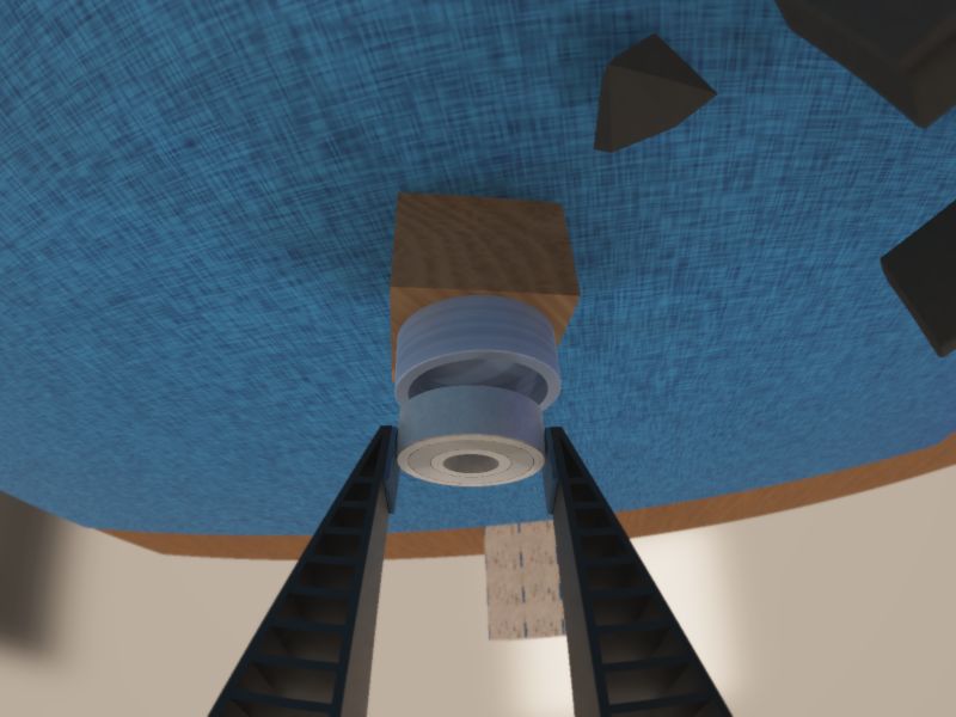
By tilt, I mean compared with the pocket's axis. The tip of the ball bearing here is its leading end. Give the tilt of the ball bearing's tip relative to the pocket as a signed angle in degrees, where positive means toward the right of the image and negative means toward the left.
+2°
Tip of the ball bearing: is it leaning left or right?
Right.
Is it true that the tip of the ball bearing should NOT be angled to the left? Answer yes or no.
no
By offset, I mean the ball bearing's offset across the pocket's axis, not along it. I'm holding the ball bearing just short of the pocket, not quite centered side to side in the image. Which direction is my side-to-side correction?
Rightward.
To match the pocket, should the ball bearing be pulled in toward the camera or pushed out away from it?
Pushed out
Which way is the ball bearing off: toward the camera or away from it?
Toward the camera, 2.2 mm.
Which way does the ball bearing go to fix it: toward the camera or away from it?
Away from the camera, 2.2 mm.
